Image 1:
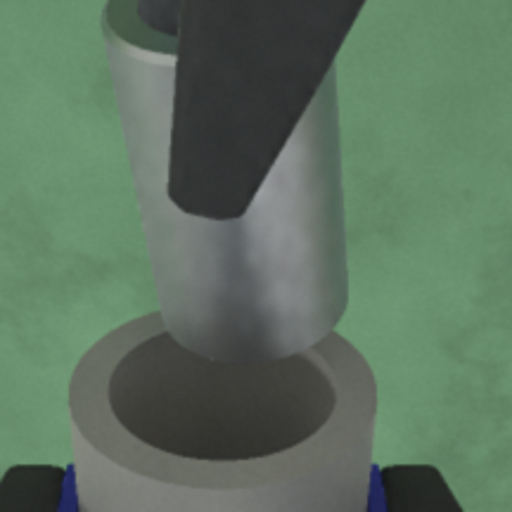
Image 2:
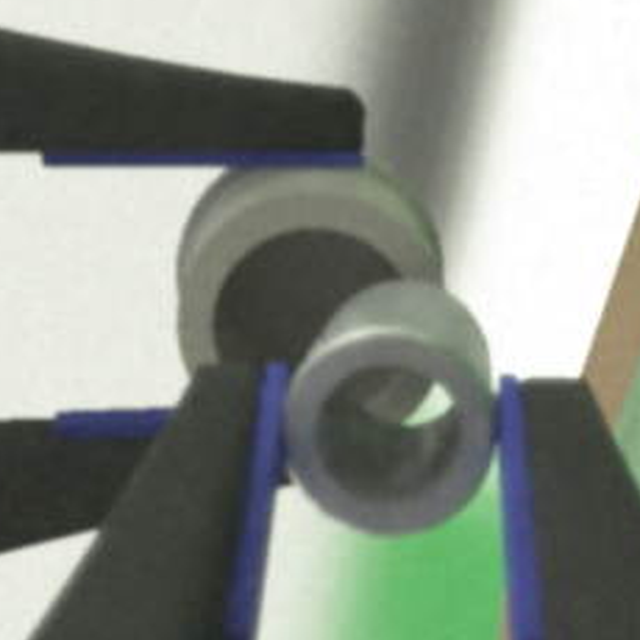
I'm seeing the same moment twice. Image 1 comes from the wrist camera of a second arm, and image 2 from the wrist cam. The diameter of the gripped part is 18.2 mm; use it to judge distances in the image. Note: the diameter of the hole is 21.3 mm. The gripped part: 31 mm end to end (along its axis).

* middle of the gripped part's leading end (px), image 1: (254, 297)
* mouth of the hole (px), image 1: (222, 387)
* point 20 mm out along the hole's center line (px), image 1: (222, 191)
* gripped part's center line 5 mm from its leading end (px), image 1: (248, 256)
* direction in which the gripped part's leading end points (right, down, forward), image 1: [0.12, 0.65, 0.75]
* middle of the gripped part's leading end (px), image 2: (405, 367)
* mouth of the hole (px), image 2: (314, 328)
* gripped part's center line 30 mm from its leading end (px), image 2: (388, 433)
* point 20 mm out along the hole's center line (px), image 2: (319, 389)
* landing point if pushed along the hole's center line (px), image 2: (402, 356)
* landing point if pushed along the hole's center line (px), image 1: (253, 330)
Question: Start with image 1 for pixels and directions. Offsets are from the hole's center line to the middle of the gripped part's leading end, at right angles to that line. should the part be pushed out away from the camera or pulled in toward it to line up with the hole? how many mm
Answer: pulled in toward the camera, 9 mm
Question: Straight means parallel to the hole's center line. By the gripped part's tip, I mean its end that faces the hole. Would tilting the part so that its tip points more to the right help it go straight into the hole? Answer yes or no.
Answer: no
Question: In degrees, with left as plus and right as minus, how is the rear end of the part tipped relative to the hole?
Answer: +7°
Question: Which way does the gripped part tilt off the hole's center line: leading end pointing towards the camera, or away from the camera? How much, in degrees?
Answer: away, 8°
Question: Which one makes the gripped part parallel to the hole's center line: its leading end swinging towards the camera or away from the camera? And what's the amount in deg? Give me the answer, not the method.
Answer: towards, 8°
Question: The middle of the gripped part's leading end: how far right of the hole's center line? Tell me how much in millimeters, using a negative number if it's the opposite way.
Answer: 3
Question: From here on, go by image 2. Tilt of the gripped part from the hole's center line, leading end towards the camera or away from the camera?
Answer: away
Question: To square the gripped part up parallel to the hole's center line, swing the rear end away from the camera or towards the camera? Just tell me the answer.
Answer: away
